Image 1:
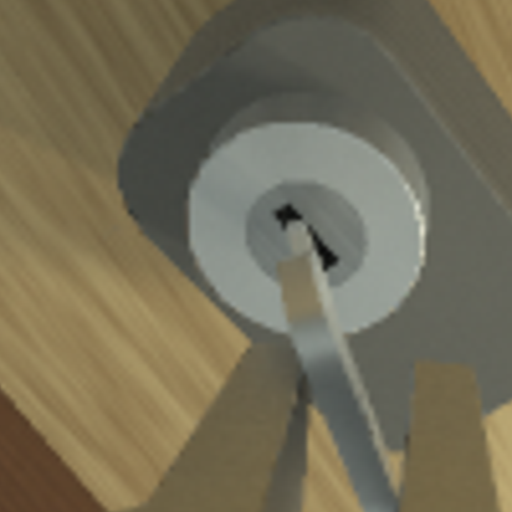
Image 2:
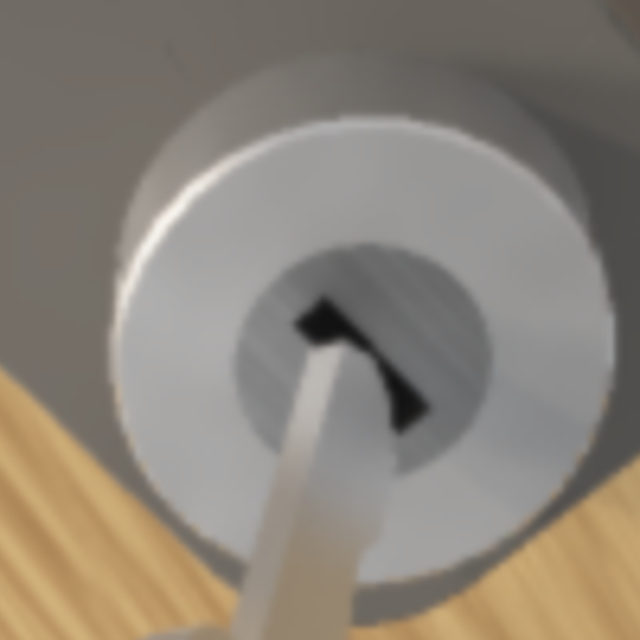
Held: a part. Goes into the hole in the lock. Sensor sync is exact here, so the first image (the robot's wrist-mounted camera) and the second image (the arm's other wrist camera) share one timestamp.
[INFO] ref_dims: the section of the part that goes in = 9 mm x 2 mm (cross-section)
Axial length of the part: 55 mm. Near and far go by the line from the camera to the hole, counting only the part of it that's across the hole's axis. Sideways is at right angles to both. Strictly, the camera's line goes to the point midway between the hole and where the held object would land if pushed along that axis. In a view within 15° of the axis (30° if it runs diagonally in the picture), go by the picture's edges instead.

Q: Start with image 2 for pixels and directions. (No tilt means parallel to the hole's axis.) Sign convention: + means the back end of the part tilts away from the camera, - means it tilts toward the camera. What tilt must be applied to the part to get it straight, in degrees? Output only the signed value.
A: -8

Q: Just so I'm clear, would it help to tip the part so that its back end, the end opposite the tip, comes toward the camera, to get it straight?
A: Yes

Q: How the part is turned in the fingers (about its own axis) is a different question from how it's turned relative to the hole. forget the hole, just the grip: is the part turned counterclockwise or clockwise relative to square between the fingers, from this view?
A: counterclockwise

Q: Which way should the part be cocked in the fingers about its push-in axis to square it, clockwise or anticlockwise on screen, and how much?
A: clockwise, 23°
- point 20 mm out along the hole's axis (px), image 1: (284, 317)
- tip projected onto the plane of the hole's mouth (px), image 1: (306, 237)

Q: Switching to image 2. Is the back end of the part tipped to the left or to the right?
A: left
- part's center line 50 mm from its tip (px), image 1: (348, 419)
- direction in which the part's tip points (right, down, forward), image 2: [0.19, -0.73, 0.66]
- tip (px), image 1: (304, 244)

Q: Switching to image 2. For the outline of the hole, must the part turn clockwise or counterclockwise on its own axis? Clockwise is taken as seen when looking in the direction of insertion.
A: counterclockwise

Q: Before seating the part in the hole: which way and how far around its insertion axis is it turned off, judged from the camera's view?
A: clockwise 20°
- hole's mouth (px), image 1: (306, 237)
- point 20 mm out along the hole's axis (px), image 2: (377, 531)
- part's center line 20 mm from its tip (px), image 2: (305, 597)
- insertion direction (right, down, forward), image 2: [0.01, -0.62, 0.79]
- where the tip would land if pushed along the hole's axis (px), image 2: (362, 366)
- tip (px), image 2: (363, 380)
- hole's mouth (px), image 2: (362, 366)

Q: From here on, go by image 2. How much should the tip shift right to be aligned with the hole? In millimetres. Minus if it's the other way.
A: 0
